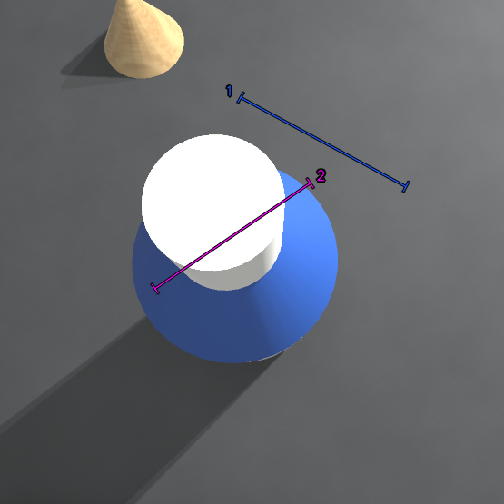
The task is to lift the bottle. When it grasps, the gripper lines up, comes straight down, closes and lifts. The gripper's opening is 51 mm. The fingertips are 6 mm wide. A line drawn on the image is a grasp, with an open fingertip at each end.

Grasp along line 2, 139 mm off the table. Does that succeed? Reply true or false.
true
